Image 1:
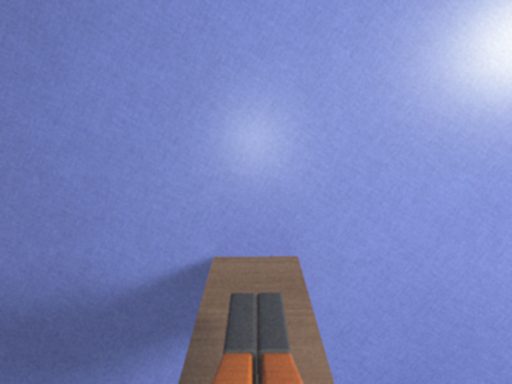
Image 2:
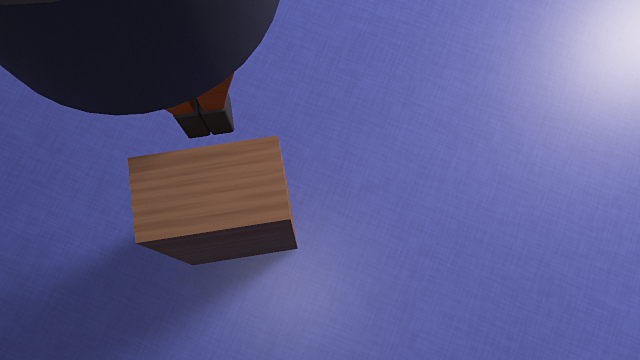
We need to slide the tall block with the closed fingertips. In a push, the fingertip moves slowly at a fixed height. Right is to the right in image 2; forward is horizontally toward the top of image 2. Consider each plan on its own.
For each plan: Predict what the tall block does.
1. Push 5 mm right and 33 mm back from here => It starts to tip over.
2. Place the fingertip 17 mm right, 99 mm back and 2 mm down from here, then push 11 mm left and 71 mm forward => It starts to tip over.
